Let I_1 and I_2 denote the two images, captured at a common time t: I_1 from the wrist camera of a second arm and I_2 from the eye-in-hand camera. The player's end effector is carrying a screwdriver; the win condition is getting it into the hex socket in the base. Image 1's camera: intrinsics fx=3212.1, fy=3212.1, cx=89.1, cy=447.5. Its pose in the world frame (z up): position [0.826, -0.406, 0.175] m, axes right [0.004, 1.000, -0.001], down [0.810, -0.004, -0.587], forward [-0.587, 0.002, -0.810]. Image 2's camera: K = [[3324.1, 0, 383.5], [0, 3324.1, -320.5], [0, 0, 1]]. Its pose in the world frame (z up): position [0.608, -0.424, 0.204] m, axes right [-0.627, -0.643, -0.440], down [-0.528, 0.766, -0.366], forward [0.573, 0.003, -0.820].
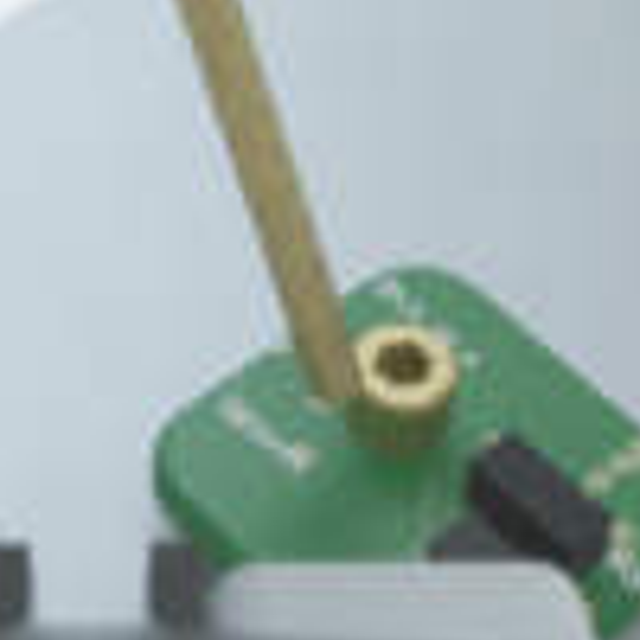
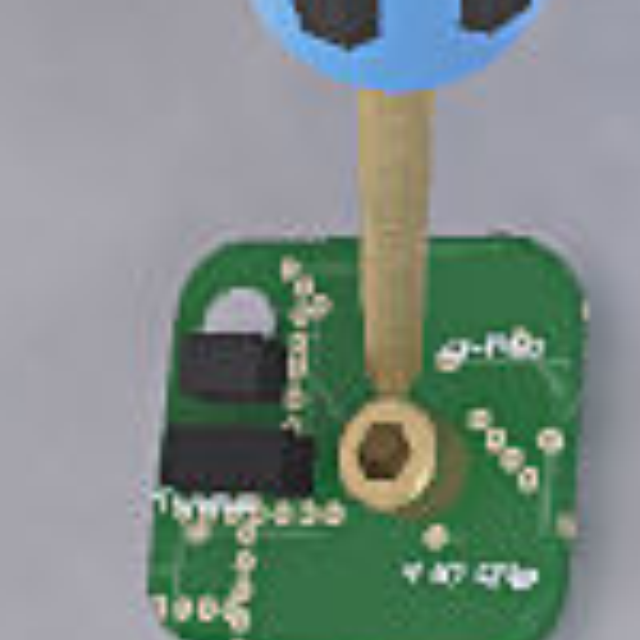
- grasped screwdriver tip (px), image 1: [340, 391]
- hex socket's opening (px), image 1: [403, 363]
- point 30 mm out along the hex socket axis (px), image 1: [445, 36]
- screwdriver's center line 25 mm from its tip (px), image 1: [225, 52]
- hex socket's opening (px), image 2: [383, 452]
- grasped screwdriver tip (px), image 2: [392, 371]
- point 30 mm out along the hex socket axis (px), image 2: [147, 358]
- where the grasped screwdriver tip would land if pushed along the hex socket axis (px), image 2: [398, 373]
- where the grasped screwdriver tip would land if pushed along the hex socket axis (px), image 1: [339, 399]
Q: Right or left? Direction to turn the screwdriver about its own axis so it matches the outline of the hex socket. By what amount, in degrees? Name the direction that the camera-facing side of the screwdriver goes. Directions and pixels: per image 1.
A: Hard to tell from this view: somewhere between 22 degrees left and 7 degrees right. A closer look or another angle would help.
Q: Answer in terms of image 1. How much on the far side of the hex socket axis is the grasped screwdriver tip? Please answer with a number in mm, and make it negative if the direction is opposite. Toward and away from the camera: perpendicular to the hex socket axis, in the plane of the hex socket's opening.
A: -3.4
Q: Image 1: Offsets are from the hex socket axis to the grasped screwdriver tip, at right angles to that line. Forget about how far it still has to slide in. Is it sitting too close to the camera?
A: Yes
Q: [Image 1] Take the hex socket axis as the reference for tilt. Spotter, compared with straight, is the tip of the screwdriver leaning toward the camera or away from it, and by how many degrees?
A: Toward the camera, 17°
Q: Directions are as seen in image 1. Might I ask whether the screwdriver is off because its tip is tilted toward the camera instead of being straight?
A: Yes
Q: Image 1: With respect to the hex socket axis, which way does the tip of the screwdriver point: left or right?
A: right
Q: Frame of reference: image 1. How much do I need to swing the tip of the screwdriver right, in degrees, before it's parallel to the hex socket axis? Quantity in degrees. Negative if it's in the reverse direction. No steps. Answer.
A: -21
